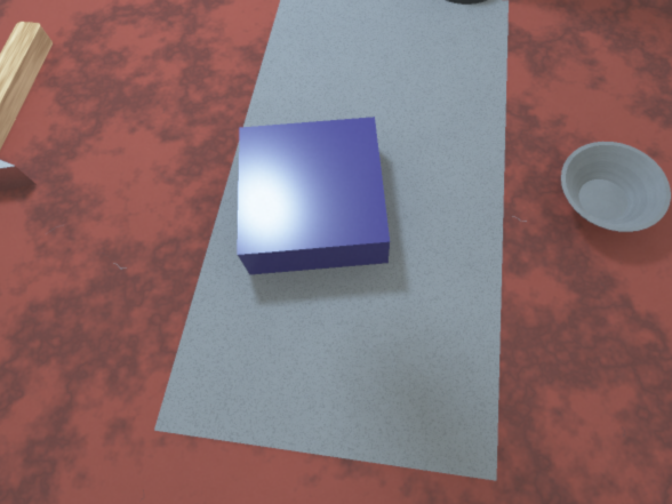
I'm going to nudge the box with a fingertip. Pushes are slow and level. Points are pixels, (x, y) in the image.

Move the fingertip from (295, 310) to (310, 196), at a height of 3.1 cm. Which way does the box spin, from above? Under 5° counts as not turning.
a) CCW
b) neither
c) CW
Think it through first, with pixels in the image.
In the image, it goes mostly up.
The center of mass is at (313, 194). Projected to the push's height, it's at (311, 186).
The push's line passes through the center of mass.
Pushing up, through the center of mass, slides it with almost no turn.
Answer: b
